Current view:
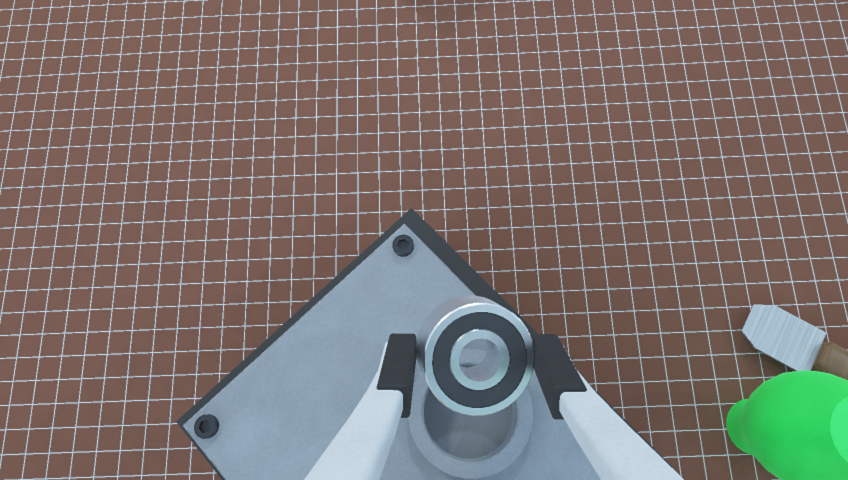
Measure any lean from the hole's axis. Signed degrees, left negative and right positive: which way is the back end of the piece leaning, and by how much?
+10.3°
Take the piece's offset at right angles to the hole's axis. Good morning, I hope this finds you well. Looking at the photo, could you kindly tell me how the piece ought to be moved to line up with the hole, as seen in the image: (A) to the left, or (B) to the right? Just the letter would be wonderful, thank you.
B
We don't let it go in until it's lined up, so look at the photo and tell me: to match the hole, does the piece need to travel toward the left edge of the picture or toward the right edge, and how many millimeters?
Toward the right edge, 1.4 mm
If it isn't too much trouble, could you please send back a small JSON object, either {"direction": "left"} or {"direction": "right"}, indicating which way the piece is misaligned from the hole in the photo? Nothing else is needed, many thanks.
{"direction": "left"}
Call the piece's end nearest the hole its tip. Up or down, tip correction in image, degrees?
Down 18.7°
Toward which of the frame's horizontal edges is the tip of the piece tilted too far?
Toward the top edge
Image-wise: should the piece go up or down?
Down
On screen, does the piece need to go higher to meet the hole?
No
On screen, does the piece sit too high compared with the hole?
Yes
